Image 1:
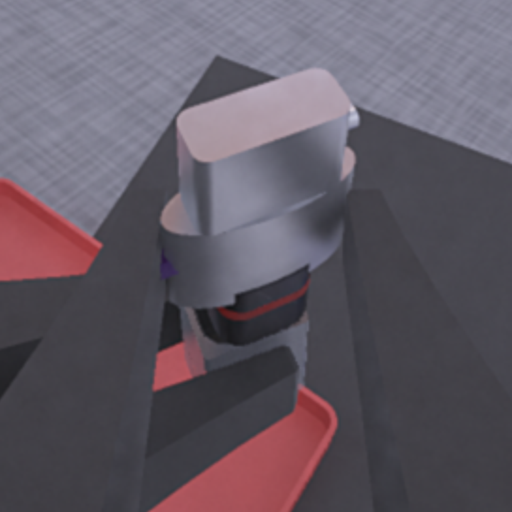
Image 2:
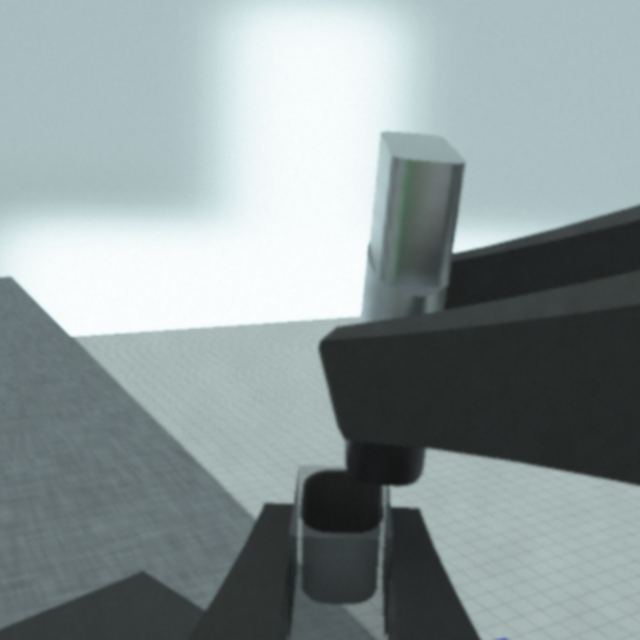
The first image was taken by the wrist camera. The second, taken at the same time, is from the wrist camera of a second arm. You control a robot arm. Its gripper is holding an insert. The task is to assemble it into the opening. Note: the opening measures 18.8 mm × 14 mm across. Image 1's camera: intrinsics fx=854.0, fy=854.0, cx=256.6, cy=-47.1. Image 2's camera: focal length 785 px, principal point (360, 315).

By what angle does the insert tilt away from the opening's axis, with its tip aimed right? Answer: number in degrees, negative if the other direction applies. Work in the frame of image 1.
-1

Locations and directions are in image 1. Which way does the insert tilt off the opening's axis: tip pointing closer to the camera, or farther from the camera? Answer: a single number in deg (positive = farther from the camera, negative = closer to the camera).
+3

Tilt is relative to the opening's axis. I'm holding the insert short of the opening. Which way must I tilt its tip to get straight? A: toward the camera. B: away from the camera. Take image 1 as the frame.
A

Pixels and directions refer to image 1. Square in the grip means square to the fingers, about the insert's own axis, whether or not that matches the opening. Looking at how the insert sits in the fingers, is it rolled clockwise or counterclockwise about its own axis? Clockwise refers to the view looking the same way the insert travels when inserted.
counterclockwise

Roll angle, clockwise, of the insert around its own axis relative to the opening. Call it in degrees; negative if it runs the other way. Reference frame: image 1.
-3

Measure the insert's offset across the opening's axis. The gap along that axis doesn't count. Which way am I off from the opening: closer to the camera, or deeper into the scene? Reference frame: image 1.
Closer to the camera.

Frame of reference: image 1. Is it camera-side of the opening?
Yes.

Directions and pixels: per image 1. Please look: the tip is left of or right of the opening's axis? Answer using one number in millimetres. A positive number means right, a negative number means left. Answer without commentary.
+2.7

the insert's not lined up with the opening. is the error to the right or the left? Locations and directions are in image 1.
to the right
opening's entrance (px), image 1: (242, 303)
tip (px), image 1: (256, 305)
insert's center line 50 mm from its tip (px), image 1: (263, 136)
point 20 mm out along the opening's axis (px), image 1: (241, 242)
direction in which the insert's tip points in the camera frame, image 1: [-0.02, 0.79, 0.62]
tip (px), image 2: (381, 458)
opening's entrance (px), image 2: (342, 499)
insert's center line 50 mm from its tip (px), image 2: (415, 181)
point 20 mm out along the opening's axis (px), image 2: (345, 402)
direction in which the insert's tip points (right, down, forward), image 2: [-0.09, 0.93, 0.36]
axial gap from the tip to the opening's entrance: 8.8 mm
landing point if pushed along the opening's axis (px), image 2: (379, 499)
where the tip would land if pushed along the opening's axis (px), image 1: (256, 331)

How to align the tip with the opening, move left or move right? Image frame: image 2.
left

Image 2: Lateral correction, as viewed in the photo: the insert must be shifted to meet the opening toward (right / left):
Left
